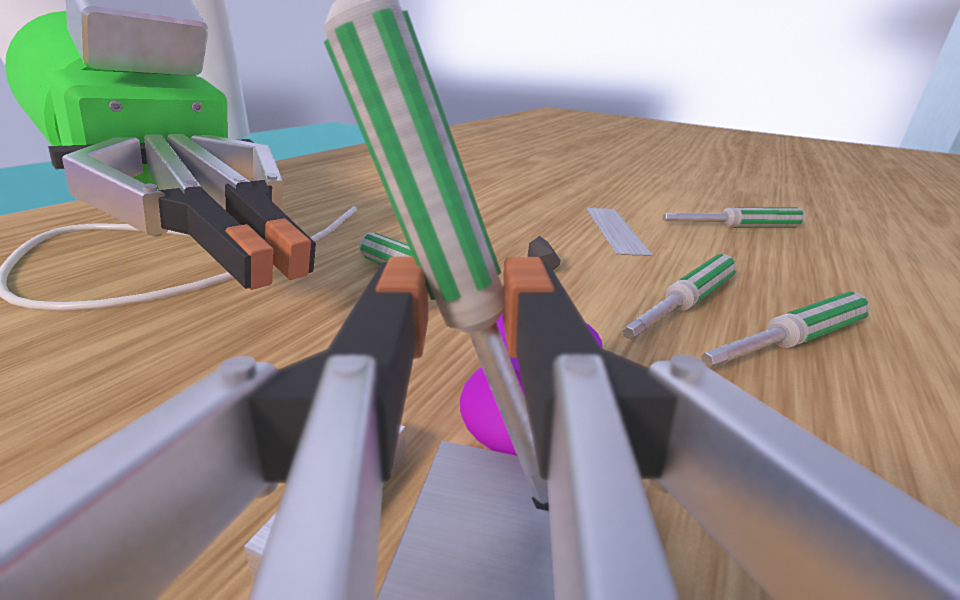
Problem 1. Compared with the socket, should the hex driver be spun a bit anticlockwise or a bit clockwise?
clockwise
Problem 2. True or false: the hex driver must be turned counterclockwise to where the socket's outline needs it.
False
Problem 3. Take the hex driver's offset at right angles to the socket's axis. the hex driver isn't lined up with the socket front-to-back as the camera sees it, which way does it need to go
back, away from the camera
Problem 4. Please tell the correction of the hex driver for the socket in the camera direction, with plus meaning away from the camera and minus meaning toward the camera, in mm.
+6 mm
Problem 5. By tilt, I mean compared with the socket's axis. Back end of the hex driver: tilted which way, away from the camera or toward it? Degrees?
Away from the camera, 2°
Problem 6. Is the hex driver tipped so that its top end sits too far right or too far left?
left
